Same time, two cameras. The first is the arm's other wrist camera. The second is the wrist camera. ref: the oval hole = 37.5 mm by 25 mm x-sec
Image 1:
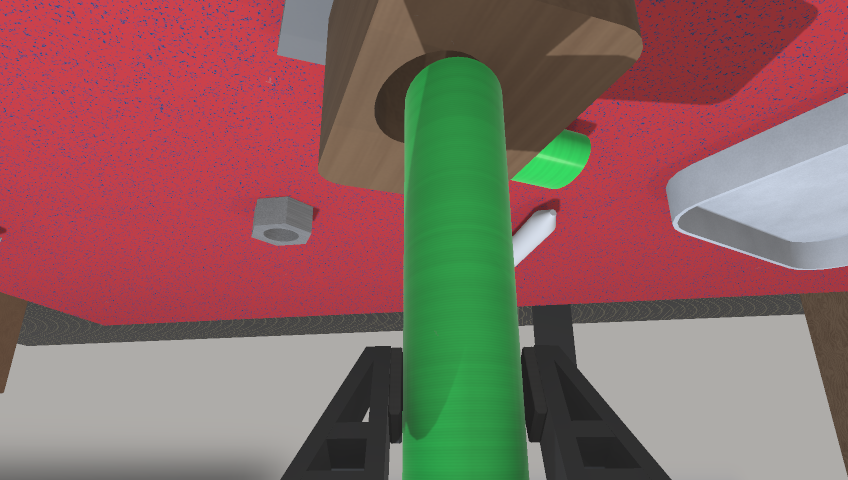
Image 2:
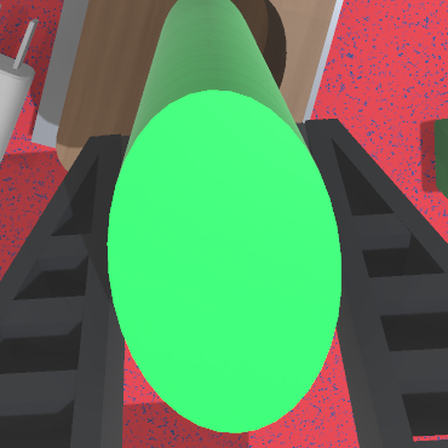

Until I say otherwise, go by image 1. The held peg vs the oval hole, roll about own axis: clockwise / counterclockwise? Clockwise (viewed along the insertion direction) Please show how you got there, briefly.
Across its leading end, its midline runs from (405, 107) to (500, 107)
Matched to the oval hole, that would run from (407, 97) to (496, 116)
So it's rolled about 19° counterclockwise
Answer: Counterclockwise
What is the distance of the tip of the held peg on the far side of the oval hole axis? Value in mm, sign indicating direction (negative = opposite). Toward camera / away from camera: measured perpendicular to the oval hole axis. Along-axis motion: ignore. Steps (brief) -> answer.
Image 1: leading end at (453, 107), oval hole at (429, 103)
Image 2: leading end at (207, 63), oval hole at (231, 66)
Let g be the gap along the axis, d the offset away from image 1's camera, and s the offset to the right in image 1
s ≈ 5.5 mm
In image 1 it looks 0.9 mm out along the axis: 0.82 g + 0.58 d - 0.01 s = 0.9
In image 2 it looks -2.0 mm out along the axis: 0.21 g - 0.97 d - 0.1 s = -2.0
Solving: g = 0.1 mm, d = 1.5 mm
Answer: 1.5
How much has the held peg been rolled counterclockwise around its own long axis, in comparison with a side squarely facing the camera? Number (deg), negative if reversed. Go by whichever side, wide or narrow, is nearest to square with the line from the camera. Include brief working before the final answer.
Across its leading end, its midline runs from (405, 107) to (500, 107)
Square to the camera, that would run from (405, 109) to (501, 104)
So it's rolled about 4° clockwise
Answer: -4
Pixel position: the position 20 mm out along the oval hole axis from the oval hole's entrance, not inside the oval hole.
(430, 179)
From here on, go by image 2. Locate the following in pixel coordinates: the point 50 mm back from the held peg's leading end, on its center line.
(212, 124)
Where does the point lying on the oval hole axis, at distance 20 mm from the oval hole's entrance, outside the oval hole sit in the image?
(235, 86)
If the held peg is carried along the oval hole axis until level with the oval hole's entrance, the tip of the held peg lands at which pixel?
(207, 63)
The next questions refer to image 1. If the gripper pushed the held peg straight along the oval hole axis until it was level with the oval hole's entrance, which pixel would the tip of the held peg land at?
(453, 106)
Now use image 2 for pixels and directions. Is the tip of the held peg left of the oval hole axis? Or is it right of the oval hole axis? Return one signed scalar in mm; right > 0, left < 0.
-5.6
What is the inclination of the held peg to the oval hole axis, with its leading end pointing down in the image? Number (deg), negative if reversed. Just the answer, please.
0
